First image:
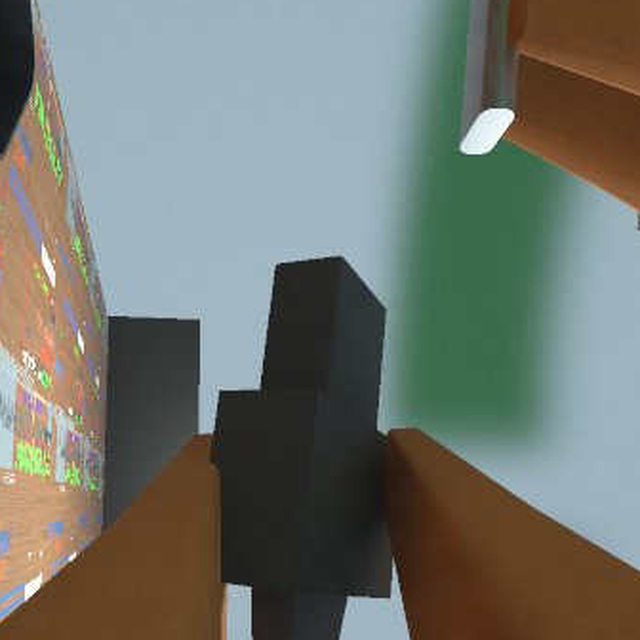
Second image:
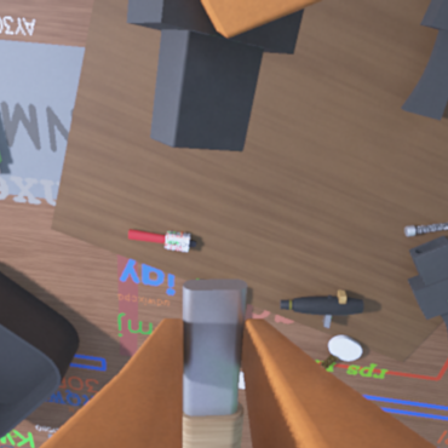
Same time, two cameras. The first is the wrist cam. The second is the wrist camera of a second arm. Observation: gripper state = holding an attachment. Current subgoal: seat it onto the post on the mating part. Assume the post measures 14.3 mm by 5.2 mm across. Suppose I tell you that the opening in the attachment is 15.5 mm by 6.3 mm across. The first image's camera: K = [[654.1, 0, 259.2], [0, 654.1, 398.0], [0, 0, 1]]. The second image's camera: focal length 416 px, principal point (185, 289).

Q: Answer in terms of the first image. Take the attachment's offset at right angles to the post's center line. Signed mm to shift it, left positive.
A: -21.4 mm
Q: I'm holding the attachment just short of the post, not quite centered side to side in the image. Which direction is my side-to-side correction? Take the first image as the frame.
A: Rightward.
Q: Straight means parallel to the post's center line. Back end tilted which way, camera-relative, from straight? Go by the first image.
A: Toward the camera.
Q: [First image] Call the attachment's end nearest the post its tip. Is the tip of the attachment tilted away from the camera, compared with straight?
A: Yes
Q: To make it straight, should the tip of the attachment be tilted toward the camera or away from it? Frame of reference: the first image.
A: The tip should be tilted 9° toward the camera.
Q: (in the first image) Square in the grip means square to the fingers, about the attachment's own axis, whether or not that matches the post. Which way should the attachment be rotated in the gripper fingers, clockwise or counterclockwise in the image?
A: Clockwise
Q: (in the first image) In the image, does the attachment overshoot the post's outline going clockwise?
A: No.
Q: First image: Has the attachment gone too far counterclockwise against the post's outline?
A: Yes
